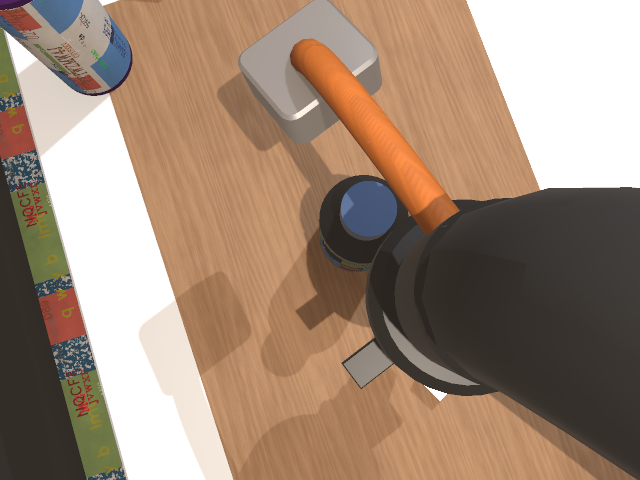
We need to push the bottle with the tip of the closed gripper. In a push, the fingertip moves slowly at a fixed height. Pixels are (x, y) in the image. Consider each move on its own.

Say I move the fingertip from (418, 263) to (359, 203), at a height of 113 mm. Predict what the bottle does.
It starts to tip over.

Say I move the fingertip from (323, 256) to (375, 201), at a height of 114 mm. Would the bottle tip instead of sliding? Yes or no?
Yes
